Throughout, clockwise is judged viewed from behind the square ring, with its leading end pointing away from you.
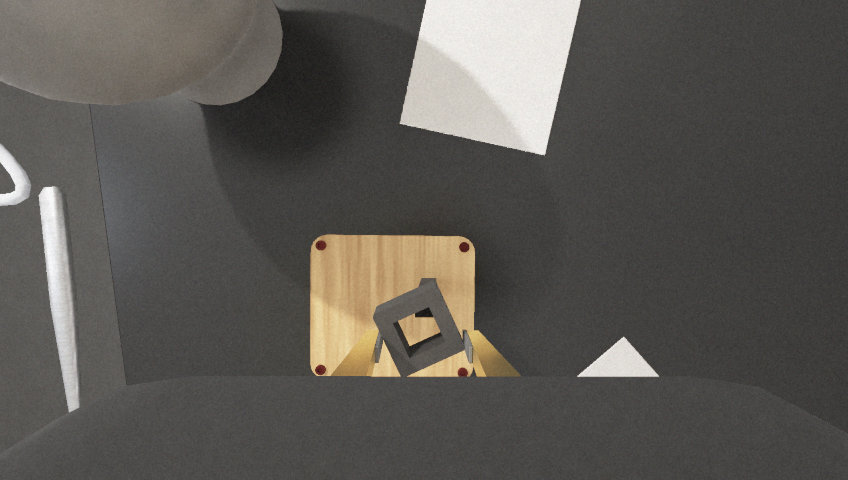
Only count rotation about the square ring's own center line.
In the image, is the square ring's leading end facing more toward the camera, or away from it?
away
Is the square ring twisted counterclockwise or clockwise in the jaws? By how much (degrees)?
25° counterclockwise
